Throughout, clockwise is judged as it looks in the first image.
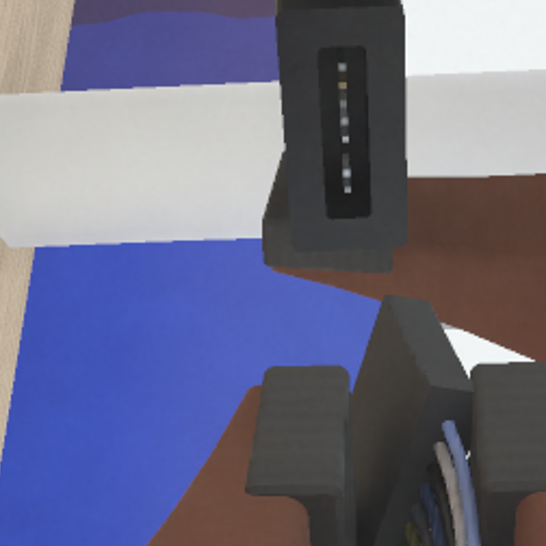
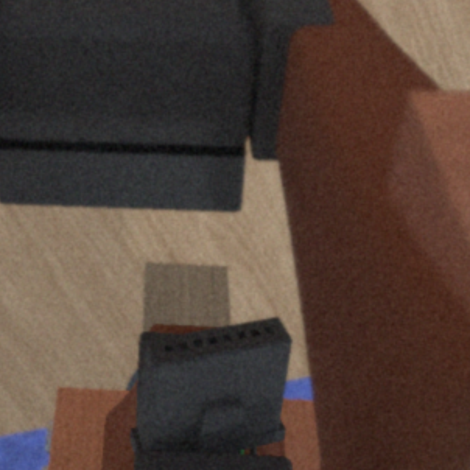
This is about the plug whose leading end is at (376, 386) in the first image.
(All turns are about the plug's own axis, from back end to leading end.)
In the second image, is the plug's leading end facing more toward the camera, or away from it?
toward
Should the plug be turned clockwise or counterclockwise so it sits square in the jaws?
counterclockwise
